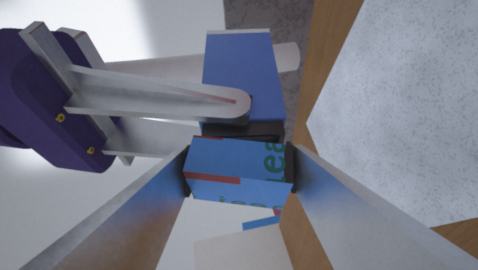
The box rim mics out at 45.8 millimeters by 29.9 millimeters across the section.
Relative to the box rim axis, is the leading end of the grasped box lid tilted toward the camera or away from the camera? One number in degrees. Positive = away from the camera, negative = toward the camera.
-0.5

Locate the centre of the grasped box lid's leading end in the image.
(242, 157)

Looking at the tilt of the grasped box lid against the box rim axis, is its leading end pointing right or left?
right

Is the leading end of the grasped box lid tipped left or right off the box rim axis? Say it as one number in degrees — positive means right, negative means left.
8.9

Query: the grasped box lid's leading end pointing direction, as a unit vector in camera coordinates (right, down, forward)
[0.13, -0.80, 0.59]

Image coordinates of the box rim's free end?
(243, 150)

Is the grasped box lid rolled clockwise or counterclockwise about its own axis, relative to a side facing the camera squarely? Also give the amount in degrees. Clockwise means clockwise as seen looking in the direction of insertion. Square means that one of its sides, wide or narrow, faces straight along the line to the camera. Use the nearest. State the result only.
3.3 degrees counterclockwise

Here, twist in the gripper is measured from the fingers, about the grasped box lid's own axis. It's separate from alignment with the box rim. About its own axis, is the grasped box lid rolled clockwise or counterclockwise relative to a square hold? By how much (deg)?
1.3 degrees clockwise

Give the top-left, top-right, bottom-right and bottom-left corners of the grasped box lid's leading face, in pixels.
(193, 134), (292, 145), (282, 176), (201, 167)

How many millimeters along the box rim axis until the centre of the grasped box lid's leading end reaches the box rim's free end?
8.2 mm

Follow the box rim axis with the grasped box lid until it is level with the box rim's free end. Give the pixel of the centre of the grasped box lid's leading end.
(241, 145)

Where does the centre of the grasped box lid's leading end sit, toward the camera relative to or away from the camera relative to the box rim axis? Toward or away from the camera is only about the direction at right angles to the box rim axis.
toward

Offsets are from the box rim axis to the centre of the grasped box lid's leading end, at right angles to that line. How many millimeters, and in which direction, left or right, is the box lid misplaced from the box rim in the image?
1.0 mm, left

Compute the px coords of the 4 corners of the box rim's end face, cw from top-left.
(201, 136), (285, 133), (279, 162), (208, 164)
